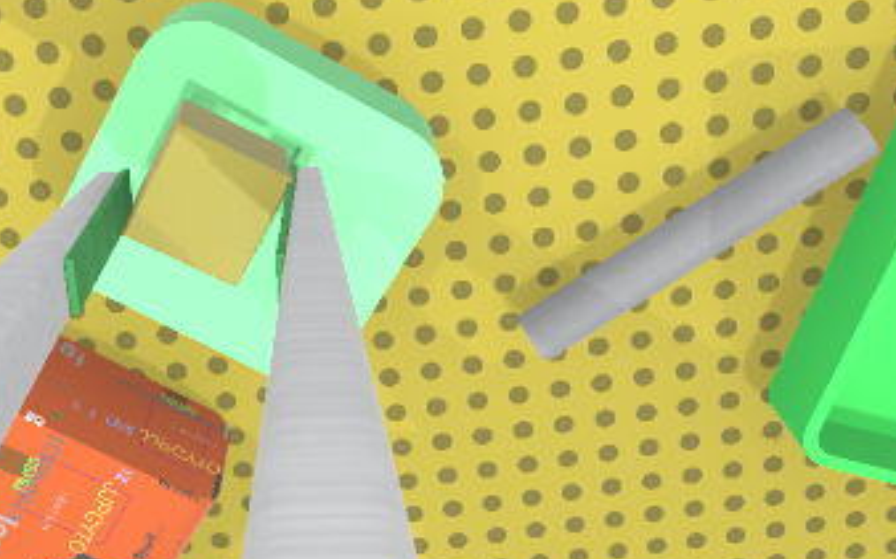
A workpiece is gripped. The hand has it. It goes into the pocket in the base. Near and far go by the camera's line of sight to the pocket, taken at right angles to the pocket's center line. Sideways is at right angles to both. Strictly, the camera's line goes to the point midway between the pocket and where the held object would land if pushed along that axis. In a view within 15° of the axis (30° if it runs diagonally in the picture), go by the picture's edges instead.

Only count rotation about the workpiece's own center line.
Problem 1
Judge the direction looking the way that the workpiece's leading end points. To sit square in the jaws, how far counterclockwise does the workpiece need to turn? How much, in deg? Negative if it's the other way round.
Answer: 29
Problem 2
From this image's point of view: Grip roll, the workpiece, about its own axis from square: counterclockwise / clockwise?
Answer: clockwise
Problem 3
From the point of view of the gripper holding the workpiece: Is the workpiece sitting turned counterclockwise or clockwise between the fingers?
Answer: clockwise
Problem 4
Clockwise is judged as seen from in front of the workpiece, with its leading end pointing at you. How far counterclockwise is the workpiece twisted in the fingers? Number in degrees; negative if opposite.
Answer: 29
